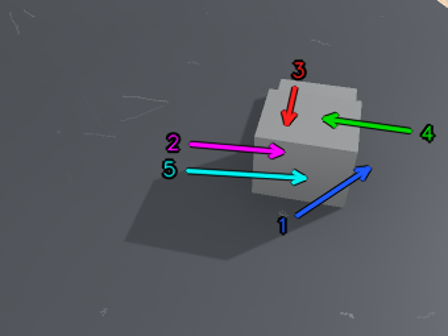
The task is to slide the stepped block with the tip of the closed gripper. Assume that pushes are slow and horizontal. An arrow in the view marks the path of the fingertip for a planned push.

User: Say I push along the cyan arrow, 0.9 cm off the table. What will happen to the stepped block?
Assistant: It slides, and turns counterclockwise by about 30° (seen from above).
